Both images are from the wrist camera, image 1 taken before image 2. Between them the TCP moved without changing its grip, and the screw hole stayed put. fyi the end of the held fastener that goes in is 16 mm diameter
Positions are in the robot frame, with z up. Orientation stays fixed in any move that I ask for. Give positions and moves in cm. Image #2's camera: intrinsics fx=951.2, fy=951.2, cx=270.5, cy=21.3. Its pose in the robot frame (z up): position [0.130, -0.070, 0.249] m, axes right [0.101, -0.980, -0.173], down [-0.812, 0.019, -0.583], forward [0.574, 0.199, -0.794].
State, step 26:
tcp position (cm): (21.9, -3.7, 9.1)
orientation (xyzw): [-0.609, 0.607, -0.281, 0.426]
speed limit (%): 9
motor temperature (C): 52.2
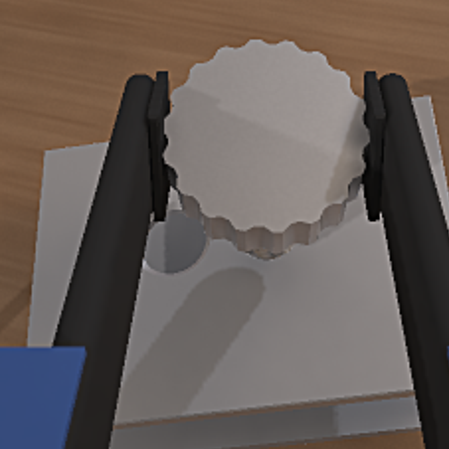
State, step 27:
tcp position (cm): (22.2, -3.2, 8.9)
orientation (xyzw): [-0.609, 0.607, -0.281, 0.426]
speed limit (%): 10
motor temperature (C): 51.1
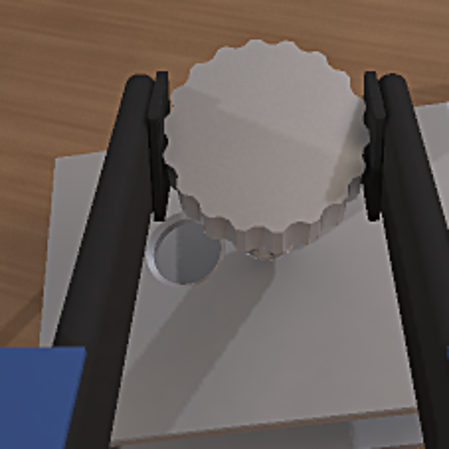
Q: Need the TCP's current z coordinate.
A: 8.9
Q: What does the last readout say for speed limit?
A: 10%
